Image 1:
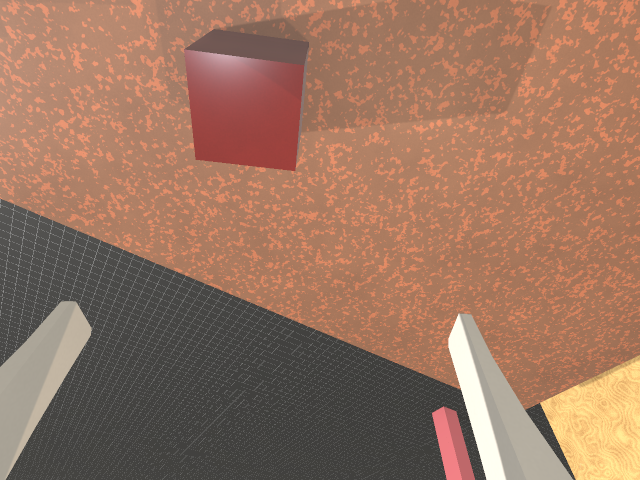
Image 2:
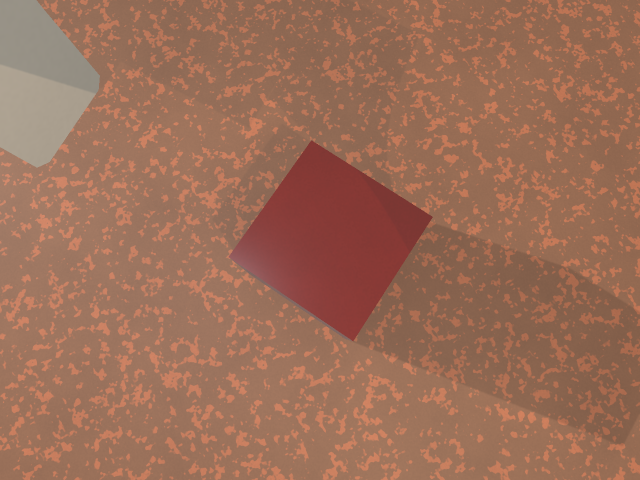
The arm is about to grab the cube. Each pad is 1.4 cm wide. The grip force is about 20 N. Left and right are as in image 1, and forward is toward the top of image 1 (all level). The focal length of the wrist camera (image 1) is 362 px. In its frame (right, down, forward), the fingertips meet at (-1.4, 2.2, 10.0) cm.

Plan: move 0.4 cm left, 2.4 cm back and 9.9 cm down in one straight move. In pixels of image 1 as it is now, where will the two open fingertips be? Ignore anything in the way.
(193, 197) and (384, 203)

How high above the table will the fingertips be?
4.7 cm

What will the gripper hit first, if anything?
Nothing
